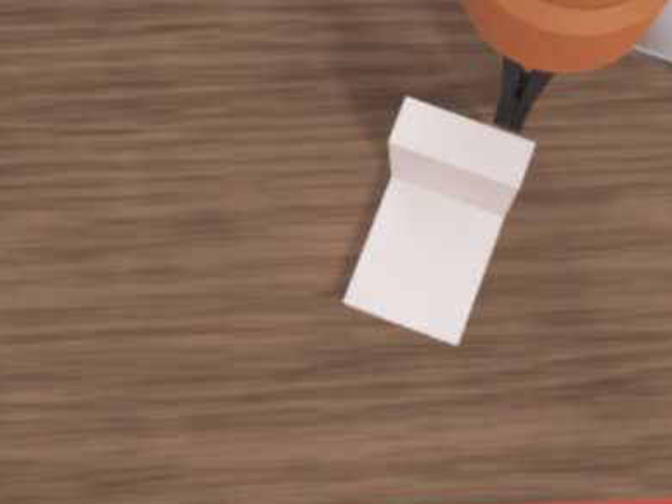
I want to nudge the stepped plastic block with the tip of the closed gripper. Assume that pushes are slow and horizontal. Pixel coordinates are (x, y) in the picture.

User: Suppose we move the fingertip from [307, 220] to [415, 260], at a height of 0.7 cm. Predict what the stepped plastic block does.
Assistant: It slides, and turns counterclockwise by about 30° (seen from above).
